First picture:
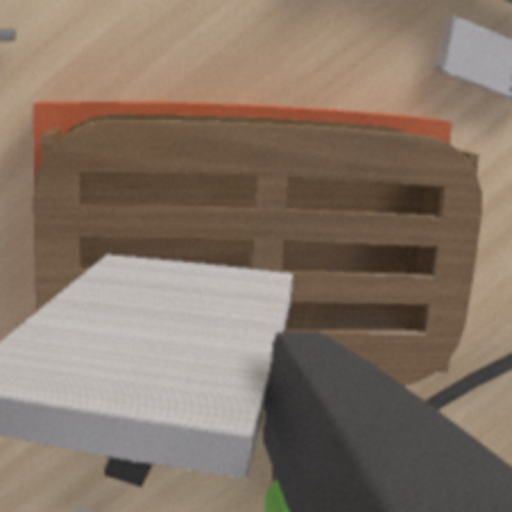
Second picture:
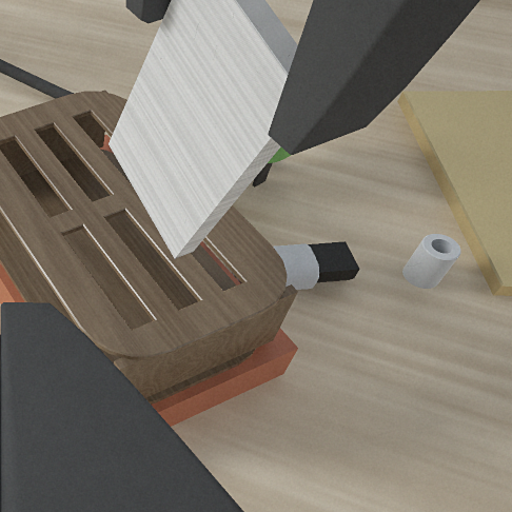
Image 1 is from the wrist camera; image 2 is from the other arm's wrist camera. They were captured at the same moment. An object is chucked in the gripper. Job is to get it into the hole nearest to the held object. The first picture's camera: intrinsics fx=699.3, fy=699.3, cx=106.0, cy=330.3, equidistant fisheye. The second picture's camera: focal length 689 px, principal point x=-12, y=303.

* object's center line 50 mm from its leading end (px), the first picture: x=130, y=373
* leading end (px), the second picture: x=149, y=196
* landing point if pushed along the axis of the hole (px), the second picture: x=139, y=245
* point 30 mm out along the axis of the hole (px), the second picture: x=166, y=182
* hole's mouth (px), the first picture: x=166, y=254
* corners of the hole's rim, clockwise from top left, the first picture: x=79, y=238, x=252, y=240, x=250, y=271, x=79, y=269
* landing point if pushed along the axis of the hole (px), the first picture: x=187, y=253
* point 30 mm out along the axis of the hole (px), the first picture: x=176, y=293
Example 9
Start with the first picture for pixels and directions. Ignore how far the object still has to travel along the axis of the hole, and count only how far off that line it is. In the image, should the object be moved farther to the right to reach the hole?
No
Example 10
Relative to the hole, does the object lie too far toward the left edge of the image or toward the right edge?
It lies too far toward the right edge.
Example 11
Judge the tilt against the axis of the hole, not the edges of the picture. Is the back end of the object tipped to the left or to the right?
left
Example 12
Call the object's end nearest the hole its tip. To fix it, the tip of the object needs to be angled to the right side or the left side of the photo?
It needs to be angled to the left side.
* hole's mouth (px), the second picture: x=150, y=256
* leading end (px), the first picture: x=197, y=277
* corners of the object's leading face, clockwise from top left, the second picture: x=108, y=144, x=126, y=138, x=193, y=251, x=174, y=259
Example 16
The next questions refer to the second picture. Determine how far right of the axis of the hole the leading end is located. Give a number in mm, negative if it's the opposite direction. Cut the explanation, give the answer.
-3.7
